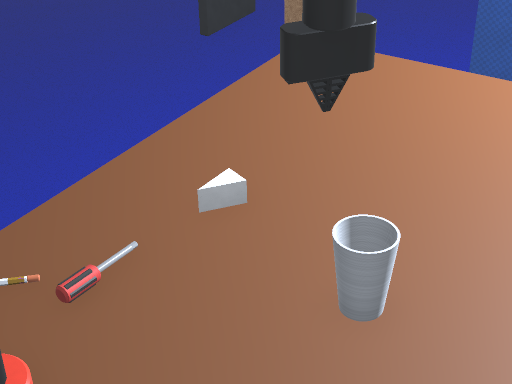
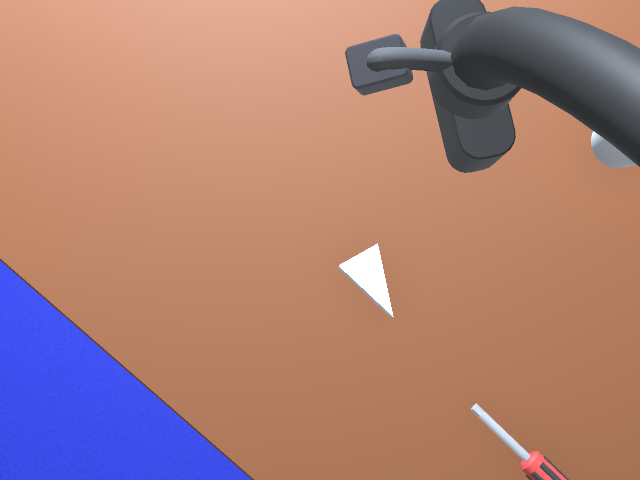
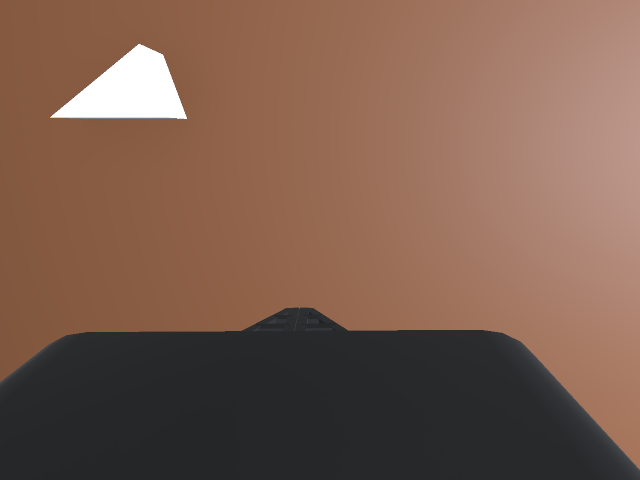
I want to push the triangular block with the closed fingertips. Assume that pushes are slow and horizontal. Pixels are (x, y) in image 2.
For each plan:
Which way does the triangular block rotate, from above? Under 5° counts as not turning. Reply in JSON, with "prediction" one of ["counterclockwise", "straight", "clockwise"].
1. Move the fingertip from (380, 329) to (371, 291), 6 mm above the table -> {"prediction": "counterclockwise"}
